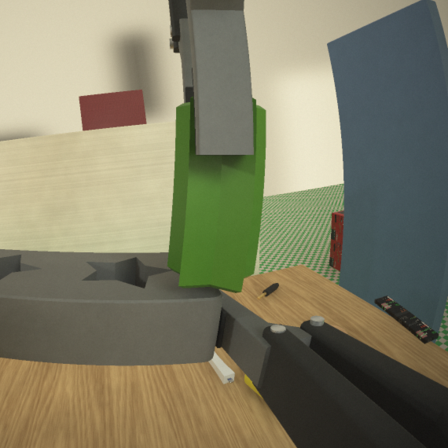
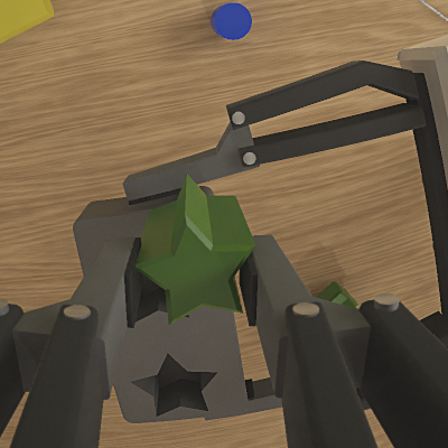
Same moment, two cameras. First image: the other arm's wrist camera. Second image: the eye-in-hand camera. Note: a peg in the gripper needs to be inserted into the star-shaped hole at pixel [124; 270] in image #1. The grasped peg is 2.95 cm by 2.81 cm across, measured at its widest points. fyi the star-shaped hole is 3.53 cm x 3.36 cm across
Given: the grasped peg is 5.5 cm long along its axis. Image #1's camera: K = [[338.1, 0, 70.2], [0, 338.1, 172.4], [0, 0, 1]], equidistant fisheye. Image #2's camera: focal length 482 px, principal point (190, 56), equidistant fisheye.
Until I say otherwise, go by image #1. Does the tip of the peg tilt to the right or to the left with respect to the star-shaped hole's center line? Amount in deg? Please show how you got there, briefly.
Tip at (210, 278)
30 mm back along its center line: (219, 183)
If it were straight, that would be at (215, 183)
The difference has a component of 3.8 px to the right
At about 3.19 px/mm, that's 3.8 / 3.19 = 1.2 mm
Its tail end leans asin(1.2 / 30) = 2° that way, so its tip points to the left
Answer: 2 degrees left

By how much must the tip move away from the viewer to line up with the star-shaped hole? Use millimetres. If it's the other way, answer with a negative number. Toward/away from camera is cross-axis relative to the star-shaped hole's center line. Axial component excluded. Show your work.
Image #1: tip at (210, 278), star-shaped hole at (124, 270)
Image #2: tip at (195, 216), star-shaped hole at (153, 287)
Let g be the gap along the axis, d the offset away from image #1's camera, and s the offset to the right in image #1
s ≈ 29.5 mm
In image #1 it looks -2.7 mm out along the axis: 0.95 g + 0.32 d - 0.04 s = -2.7
In image #2 it looks 10.2 mm across the axis (right is positive): -0.99 d - 0.15 s = 10.2
Solving: g = 3.4 mm, d = -14.8 mm
Answer: 14.8
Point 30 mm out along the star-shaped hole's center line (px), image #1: (126, 189)
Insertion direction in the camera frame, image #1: [0.00, 1.00, 0.04]
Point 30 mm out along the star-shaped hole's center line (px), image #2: (146, 328)
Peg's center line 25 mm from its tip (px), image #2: (195, 238)
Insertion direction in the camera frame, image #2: [0.00, 0.02, 1.00]
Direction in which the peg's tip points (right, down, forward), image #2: [0.00, 0.06, 1.00]
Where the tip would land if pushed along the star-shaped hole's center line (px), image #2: (194, 213)
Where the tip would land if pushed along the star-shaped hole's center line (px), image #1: (208, 288)
